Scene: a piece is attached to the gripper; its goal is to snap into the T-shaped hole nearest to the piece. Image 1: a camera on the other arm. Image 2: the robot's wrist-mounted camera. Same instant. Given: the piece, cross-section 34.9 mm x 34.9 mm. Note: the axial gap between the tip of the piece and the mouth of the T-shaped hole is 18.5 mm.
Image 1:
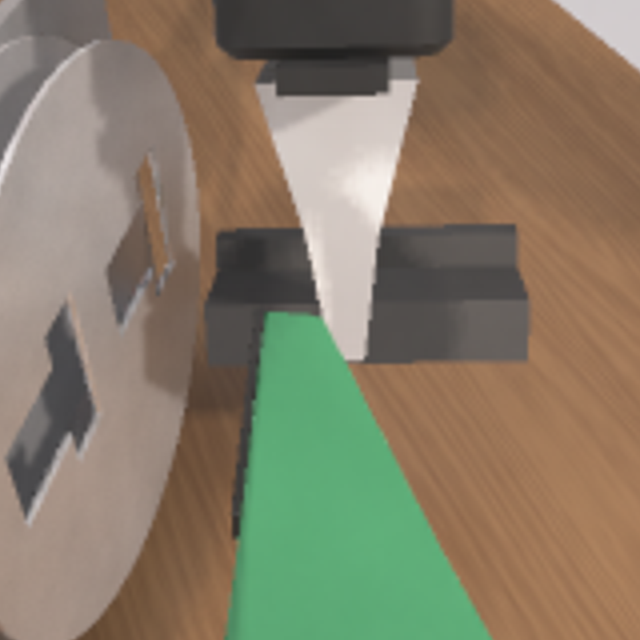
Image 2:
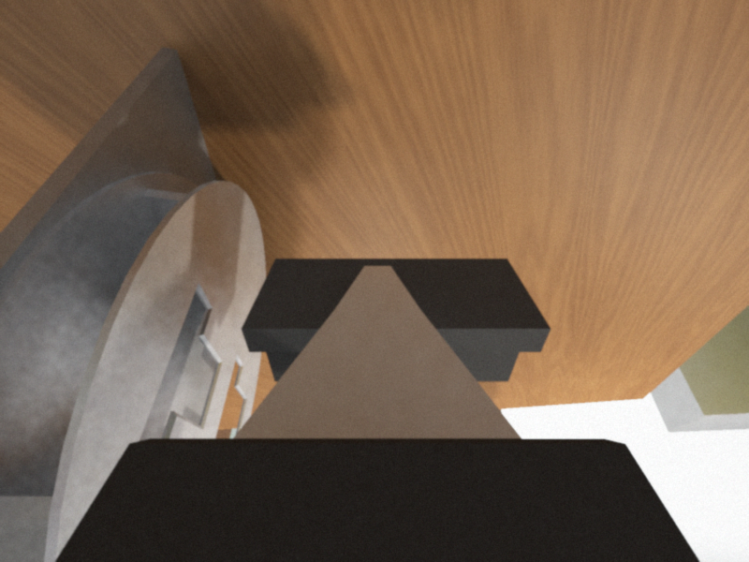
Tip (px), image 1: (215, 311)
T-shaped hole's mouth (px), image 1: (140, 252)
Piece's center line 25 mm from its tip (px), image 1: (308, 309)
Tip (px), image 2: (271, 329)
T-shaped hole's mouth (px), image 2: (196, 377)
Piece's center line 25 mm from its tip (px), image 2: (345, 329)
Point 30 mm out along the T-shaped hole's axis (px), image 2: (298, 382)
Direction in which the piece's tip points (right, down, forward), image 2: [-1.00, 0.00, 0.00]
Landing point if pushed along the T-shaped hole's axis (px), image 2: (214, 324)
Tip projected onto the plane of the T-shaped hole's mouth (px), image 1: (149, 304)

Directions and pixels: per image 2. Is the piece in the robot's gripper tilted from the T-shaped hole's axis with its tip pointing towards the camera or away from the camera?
Away

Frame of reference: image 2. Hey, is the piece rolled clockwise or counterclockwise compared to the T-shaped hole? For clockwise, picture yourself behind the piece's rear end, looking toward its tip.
Clockwise

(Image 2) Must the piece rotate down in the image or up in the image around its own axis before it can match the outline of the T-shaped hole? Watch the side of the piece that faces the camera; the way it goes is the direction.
Down

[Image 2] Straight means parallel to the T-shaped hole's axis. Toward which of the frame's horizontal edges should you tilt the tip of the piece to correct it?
Toward the top edge

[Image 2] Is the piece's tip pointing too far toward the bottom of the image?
Yes

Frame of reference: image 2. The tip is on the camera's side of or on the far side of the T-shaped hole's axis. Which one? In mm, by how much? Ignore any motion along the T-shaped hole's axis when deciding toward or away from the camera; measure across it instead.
6.5 mm to the far side

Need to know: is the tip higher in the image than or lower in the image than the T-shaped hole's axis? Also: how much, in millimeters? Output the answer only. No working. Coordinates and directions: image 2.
16.3 mm higher

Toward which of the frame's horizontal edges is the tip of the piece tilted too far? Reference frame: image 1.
Toward the bottom edge

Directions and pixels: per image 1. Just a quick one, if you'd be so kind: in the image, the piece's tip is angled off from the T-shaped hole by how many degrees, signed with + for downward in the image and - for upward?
+7°
